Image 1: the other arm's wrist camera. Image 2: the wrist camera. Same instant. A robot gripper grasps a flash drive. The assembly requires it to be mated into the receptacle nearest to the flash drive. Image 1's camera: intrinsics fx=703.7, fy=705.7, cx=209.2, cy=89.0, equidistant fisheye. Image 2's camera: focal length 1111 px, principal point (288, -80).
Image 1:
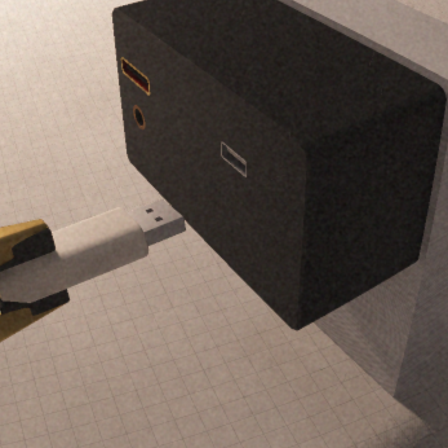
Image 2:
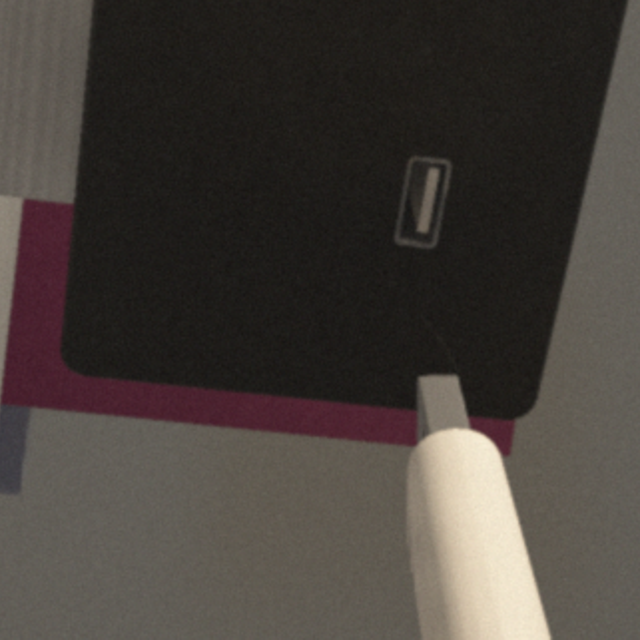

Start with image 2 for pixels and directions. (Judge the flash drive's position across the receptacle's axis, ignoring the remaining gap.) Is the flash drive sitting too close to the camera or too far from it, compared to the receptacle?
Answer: Too far
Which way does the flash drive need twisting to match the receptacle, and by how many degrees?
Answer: Clockwise, 9°
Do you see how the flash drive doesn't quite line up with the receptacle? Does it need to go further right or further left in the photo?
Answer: It needs to go further right.
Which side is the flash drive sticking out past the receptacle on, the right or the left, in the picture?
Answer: left
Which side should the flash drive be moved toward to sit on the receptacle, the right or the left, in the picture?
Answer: right
